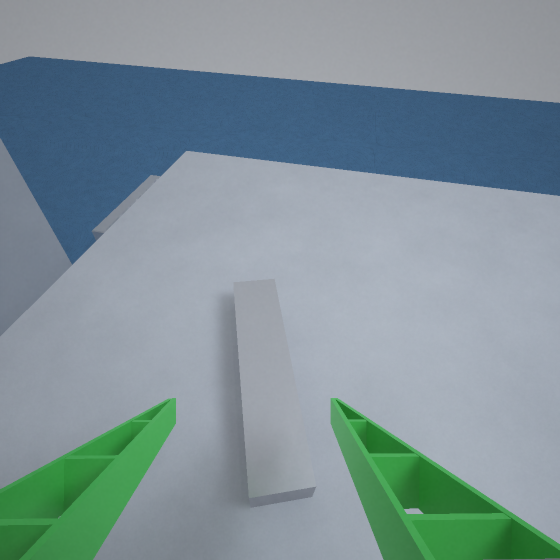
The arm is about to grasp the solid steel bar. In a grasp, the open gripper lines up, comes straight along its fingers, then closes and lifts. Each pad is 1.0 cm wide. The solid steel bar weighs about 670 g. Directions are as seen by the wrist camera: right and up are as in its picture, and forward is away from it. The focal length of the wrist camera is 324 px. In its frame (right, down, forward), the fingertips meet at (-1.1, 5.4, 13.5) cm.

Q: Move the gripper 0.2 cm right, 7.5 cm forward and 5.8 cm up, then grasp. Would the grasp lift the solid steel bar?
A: No.
